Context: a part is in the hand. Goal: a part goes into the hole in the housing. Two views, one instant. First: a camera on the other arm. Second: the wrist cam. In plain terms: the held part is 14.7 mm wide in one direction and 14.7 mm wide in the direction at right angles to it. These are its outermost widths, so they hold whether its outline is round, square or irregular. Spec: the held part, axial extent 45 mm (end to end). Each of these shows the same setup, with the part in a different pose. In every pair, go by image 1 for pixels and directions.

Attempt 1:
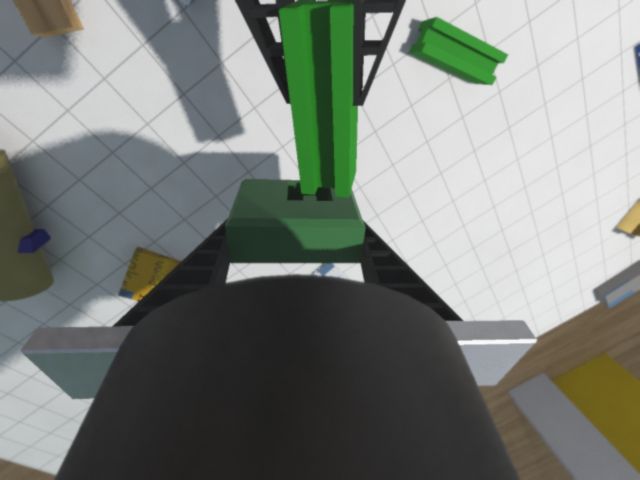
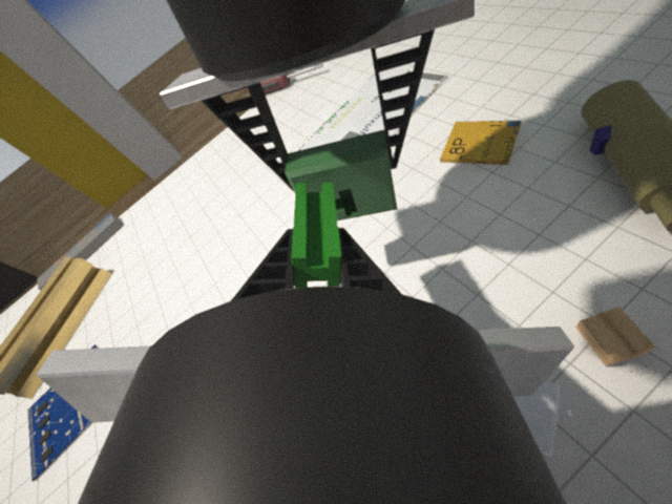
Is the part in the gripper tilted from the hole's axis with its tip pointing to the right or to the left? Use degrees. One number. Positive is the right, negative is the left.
6

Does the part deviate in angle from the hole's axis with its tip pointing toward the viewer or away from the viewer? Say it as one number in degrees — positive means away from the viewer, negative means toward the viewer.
9

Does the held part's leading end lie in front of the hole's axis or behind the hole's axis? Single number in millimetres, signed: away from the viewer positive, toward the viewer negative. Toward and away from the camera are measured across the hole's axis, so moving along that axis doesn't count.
-14.4

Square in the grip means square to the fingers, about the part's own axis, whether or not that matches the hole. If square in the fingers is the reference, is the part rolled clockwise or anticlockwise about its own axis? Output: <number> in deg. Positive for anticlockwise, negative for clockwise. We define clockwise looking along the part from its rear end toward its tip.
0

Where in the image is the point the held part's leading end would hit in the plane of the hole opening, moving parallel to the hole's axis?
(327, 210)

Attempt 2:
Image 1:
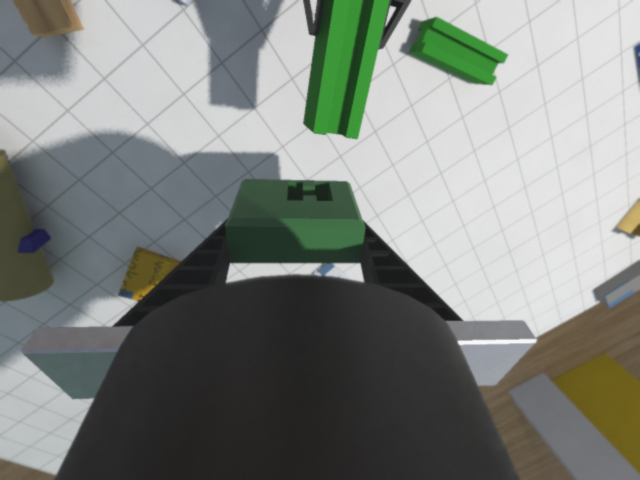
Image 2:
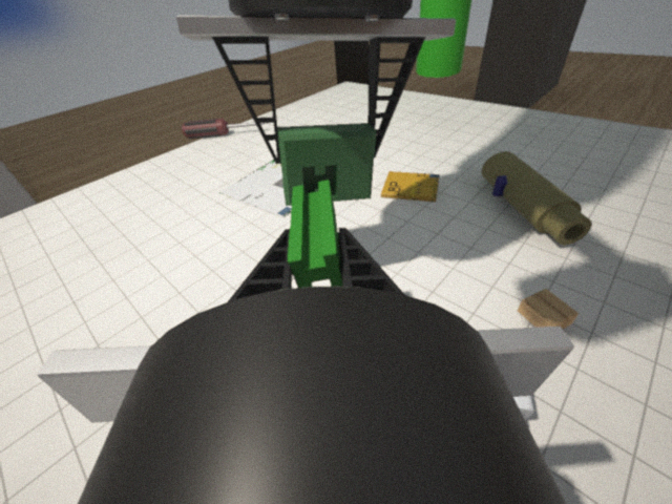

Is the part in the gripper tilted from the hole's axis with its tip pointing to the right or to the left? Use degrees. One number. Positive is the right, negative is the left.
-7

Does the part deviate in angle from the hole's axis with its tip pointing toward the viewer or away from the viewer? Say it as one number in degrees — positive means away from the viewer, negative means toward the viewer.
-6

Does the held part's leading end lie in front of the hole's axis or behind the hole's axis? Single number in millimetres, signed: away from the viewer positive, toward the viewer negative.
-2.2

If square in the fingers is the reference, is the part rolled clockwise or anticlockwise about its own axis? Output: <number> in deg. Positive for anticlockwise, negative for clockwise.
11

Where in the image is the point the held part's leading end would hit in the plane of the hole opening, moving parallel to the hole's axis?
(325, 194)

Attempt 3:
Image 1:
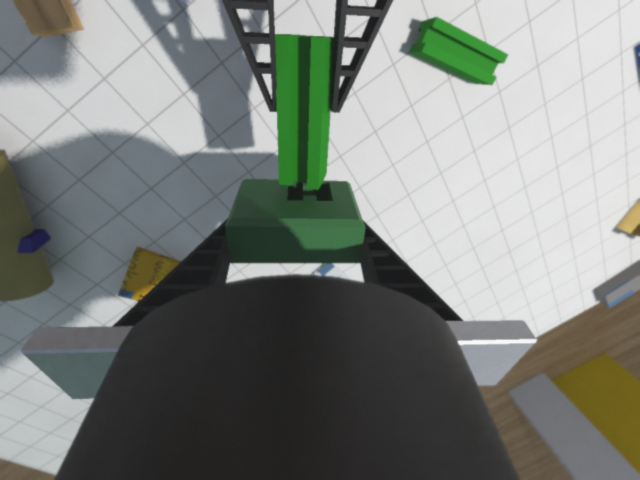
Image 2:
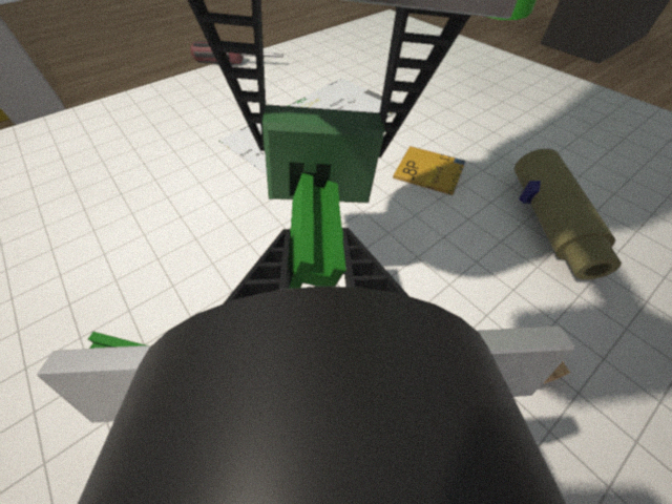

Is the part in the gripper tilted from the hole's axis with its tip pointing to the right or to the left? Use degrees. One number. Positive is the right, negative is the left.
0

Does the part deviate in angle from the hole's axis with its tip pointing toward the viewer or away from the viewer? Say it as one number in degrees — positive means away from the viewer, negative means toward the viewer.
0

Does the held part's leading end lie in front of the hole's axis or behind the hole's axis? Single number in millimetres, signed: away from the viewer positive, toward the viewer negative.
3.4

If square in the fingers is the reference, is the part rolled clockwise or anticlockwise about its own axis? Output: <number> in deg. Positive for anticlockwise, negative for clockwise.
-20

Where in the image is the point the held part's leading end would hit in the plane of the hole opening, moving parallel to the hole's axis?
(303, 186)

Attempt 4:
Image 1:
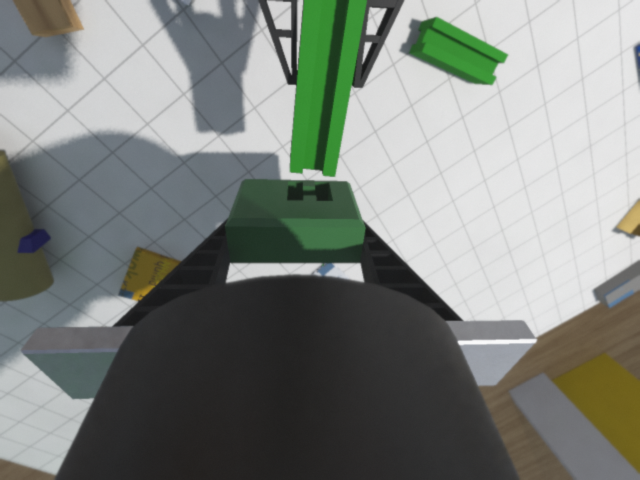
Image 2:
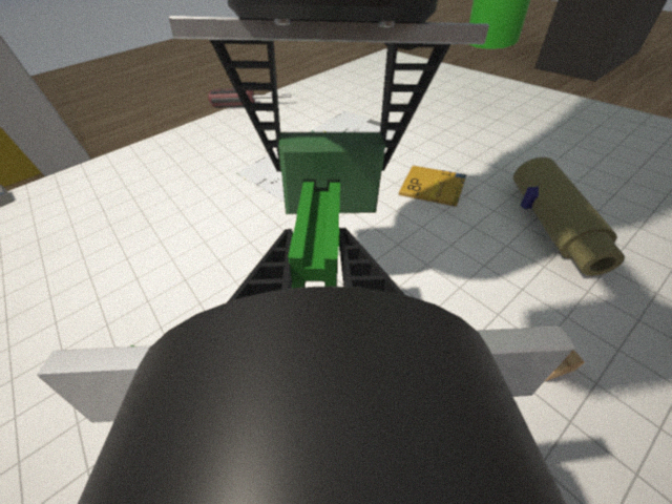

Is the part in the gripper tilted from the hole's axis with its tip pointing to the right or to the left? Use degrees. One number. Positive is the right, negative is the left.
-5

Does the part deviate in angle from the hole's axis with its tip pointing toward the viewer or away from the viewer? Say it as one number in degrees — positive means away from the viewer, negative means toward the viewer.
0

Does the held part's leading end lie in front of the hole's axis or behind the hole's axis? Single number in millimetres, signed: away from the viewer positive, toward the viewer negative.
-5.8

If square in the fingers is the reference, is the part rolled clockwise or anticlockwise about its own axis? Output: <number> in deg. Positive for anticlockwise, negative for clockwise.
0

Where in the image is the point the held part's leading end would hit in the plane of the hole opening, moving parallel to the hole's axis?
(310, 197)

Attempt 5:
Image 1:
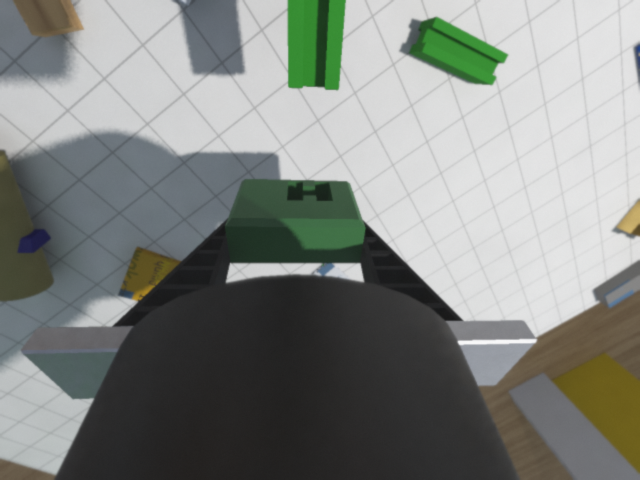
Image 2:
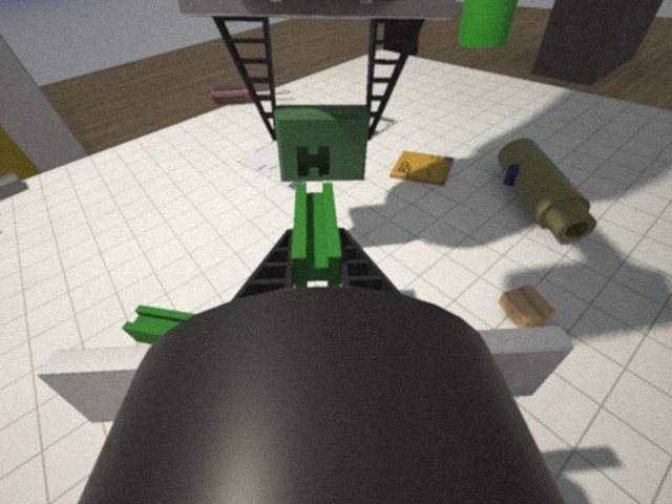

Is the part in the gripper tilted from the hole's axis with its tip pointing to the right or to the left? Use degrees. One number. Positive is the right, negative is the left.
0

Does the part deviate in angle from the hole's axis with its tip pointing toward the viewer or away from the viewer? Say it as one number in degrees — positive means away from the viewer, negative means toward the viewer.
0

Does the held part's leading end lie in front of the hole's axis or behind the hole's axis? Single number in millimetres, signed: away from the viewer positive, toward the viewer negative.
0.0

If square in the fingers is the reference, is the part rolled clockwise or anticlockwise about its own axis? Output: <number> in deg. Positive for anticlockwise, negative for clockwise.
0

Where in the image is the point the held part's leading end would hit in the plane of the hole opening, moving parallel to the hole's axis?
(309, 190)

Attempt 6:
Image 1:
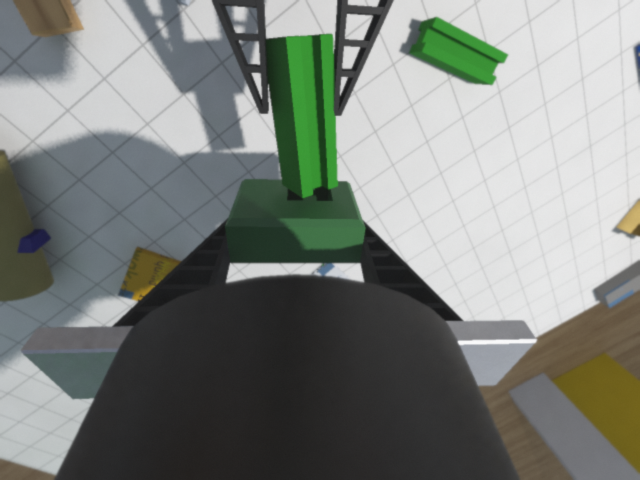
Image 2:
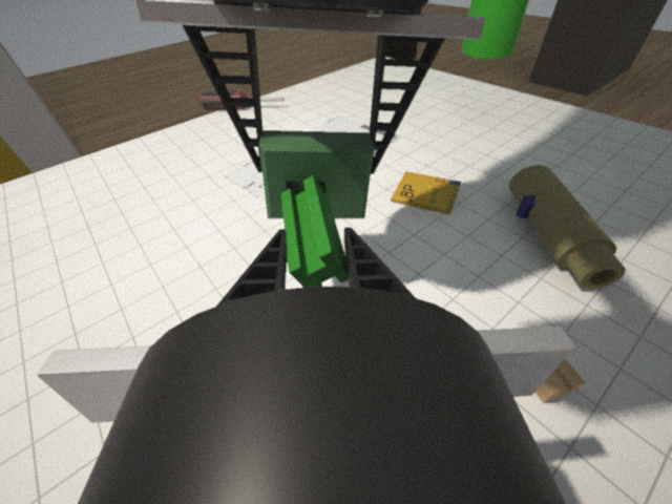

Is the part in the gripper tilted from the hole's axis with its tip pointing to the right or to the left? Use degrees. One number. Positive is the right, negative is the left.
6

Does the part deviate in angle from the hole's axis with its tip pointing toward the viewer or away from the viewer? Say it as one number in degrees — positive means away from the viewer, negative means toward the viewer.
-1

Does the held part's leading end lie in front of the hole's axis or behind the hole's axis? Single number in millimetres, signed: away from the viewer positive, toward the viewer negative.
-2.2

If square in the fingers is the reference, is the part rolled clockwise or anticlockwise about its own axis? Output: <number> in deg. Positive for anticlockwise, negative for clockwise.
28

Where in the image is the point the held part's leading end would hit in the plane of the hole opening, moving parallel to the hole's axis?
(309, 193)
